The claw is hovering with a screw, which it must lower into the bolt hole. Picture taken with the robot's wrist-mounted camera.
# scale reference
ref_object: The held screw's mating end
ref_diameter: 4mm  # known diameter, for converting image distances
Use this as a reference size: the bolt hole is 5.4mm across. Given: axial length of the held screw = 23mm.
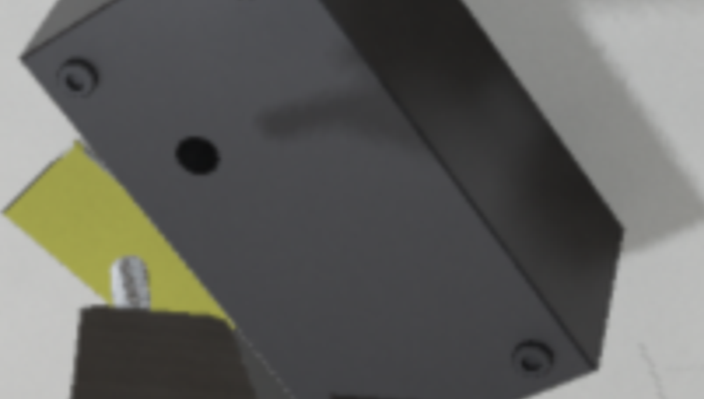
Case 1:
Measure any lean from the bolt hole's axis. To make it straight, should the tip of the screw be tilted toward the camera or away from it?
The tip should be tilted 16° toward the camera.
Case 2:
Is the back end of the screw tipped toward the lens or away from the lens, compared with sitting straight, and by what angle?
Toward the lens, 16°
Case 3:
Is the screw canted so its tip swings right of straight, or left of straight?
Left
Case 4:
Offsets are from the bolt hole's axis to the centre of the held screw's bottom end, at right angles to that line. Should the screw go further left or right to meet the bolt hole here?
right
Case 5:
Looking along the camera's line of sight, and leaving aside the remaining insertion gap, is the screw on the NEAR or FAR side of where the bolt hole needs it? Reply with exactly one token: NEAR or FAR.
NEAR
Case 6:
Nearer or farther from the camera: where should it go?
farther
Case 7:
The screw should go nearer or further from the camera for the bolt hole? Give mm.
Further, 1.7 mm.
